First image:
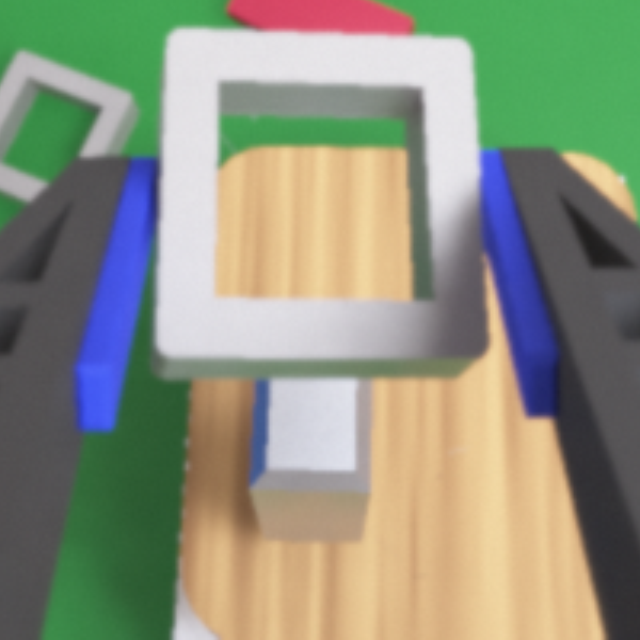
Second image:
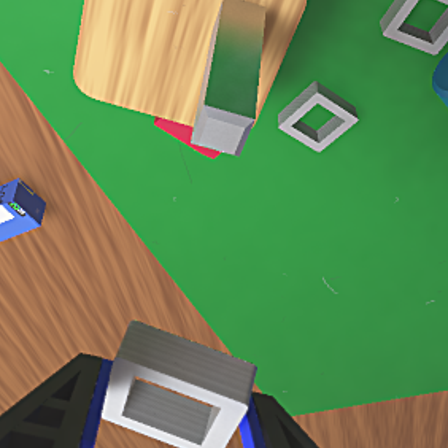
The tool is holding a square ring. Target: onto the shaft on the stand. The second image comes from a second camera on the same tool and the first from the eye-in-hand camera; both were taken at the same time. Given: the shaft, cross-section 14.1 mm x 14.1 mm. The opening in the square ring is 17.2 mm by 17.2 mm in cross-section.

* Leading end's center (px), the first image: (308, 216)
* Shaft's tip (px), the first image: (312, 422)
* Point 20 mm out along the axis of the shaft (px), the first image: (310, 391)
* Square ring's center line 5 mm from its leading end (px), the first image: (317, 200)
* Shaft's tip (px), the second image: (221, 136)
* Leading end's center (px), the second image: (181, 373)
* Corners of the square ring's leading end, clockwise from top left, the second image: (130, 317), (259, 364), (226, 423), (114, 381)
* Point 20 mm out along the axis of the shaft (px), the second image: (213, 189)
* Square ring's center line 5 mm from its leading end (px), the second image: (174, 395)
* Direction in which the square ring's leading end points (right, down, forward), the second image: [0.27, -0.66, 0.70]
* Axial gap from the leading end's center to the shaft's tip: 67.8 mm
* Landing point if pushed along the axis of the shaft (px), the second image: (215, 151)
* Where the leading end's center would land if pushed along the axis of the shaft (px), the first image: (313, 370)

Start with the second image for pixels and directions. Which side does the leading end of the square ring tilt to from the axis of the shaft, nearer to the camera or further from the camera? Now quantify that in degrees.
Further, 1 degree

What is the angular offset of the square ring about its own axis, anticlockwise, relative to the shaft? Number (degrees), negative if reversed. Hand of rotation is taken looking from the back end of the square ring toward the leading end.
3

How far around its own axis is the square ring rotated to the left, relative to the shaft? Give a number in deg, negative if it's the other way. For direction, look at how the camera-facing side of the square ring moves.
3

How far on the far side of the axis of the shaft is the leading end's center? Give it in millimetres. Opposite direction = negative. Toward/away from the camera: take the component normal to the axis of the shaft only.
5.6
